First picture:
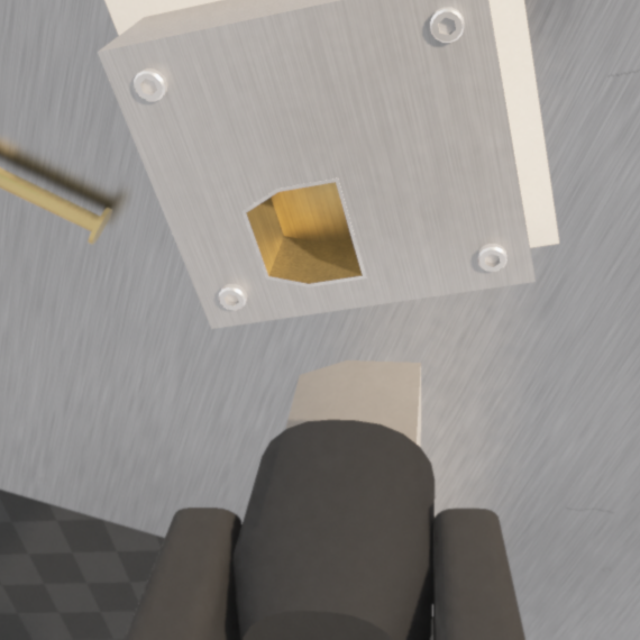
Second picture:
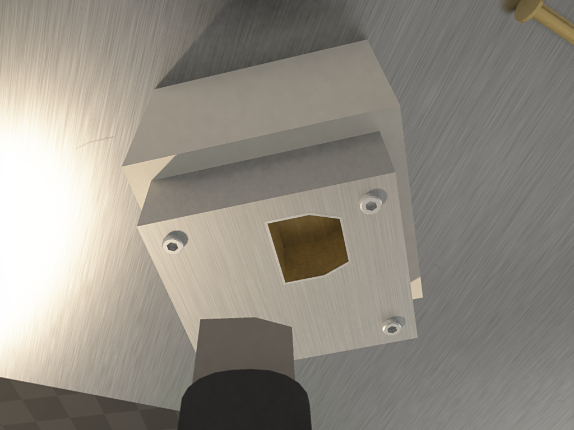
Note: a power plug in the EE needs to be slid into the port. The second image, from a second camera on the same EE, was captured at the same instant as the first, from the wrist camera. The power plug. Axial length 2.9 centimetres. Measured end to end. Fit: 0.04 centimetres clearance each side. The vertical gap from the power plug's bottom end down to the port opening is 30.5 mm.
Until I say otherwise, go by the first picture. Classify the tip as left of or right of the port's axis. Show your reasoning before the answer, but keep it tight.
Tip at (361, 412), port at (303, 237)
Gap along the axis ≈ 30.5 mm
Pushed straight in, it lands at (383, 263)
Its miss has a component of 84.2 px right
Scale that way ≈ 6.91 px/mm
Offset = 84.2 / 6.91 = 12.2 mm
=> right

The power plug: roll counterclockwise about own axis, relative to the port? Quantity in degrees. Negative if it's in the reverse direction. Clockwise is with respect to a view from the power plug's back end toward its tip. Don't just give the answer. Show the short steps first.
Across its tip, its midline runs from (303, 409) to (420, 414)
Matched to the port, that would run from (305, 418) to (419, 404)
So it's rolled about 12° clockwise
=> -12

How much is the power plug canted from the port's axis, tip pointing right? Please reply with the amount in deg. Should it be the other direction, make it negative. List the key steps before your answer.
Tip at (361, 412)
20 mm back along its center line: (338, 571)
If it were straight, that would be at (338, 571)
The difference has a component of 0.0 px left
At about 11.23 px/mm, that's 0.0 / 11.23 = 0.0 mm
Its back end leans asin(0.0 / 20) = 0° that way
=> 0

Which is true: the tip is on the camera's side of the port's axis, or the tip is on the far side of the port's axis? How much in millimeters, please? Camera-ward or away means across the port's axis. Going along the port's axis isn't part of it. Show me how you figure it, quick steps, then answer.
The first picture: tip at (361, 412), port at (303, 237)
The second picture: tip at (248, 351), port at (310, 247)
Let g be the gap along the axis, d the offset away from the first picture's camera, and s the offset to the right in the first picture
s ≈ 12.2 mm
In the first picture it looks 16.4 mm out along the axis: 0.54 g + 0.84 d - 0.08 s = 16.4
In the second picture it looks 14.7 mm out along the axis: 0.62 g - 0.74 d - 0.26 s = 14.7
Solving: g = 30.3 mm, d = 1.2 mm
=> 1.2 mm to the far side

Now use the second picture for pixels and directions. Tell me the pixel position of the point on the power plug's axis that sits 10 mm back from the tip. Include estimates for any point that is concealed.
(247, 407)

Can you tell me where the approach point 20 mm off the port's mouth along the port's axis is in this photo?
(318, 318)

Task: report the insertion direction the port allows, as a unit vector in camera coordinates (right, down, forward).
[-0.04, -0.57, 0.82]

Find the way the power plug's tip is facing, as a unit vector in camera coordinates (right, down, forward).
[-0.04, -0.57, 0.82]

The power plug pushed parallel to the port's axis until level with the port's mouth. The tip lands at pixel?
(251, 233)
